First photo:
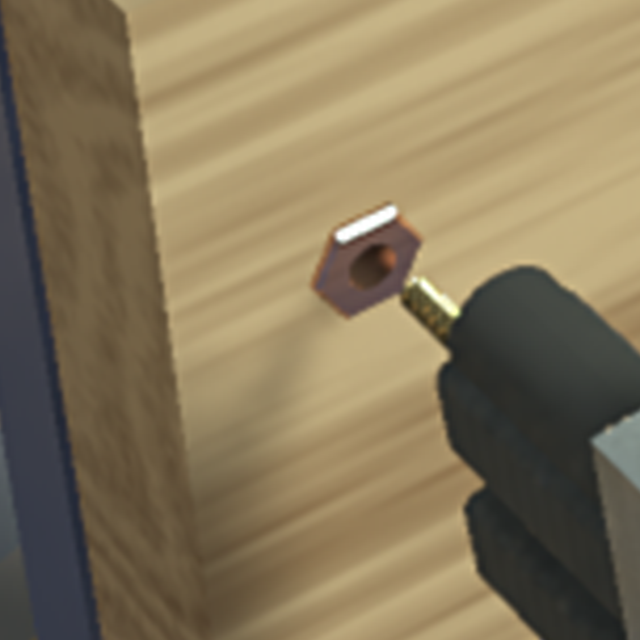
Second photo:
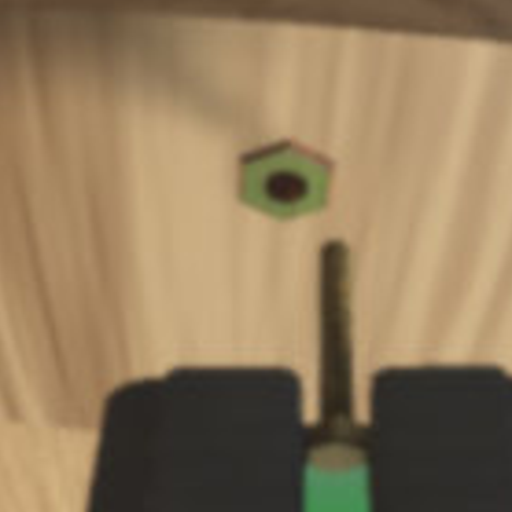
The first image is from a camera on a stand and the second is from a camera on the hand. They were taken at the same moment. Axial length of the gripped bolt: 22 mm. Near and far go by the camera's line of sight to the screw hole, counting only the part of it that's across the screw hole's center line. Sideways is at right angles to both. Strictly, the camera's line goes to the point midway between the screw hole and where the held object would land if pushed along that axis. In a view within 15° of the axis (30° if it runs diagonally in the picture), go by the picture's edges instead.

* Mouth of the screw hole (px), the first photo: (371, 266)
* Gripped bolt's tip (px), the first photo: (413, 292)
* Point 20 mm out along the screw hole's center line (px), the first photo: (505, 398)
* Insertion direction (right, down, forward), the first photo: [-0.59, -0.46, 0.67]
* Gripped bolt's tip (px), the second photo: (335, 249)
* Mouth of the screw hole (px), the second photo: (285, 187)
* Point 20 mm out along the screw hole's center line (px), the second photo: (277, 348)
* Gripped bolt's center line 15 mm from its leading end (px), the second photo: (336, 386)
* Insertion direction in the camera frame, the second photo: [0.00, -0.68, 0.73]
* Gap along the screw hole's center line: 10 mm
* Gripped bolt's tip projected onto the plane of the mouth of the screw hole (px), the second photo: (334, 179)
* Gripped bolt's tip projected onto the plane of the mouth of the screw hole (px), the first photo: (351, 231)
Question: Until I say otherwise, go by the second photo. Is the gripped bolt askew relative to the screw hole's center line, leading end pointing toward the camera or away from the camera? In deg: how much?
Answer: 0.0°
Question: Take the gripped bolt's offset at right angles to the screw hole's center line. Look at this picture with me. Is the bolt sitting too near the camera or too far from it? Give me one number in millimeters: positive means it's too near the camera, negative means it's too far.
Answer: +1 mm
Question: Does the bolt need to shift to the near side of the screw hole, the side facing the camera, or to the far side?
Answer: far
